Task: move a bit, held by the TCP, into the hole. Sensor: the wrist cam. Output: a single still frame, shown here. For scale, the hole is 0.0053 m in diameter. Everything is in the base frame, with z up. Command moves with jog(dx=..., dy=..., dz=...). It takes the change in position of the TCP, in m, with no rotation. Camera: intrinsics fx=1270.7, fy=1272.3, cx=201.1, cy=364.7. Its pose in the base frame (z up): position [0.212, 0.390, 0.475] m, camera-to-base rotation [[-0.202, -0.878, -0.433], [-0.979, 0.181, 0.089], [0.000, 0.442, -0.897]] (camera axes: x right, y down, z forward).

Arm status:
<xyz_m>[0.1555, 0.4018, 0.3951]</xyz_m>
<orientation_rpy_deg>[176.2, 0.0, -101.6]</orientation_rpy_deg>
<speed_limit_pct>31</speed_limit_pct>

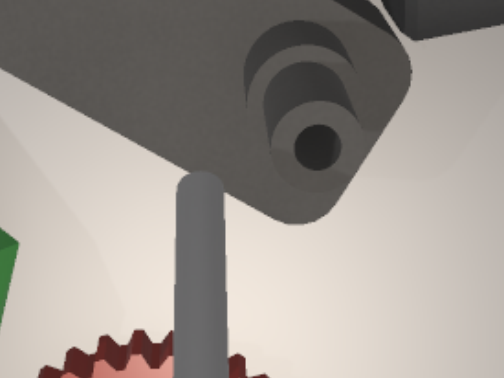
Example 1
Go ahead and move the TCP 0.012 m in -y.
jog(dx=0.0000, dy=-0.0120, dz=0.0000)
